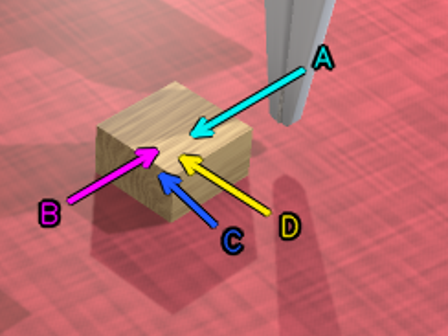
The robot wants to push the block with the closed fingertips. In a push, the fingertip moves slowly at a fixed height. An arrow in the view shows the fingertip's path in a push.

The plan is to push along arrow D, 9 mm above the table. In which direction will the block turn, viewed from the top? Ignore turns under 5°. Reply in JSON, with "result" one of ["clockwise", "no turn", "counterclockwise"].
{"result": "no turn"}

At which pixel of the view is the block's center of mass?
(173, 150)

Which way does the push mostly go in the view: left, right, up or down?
left
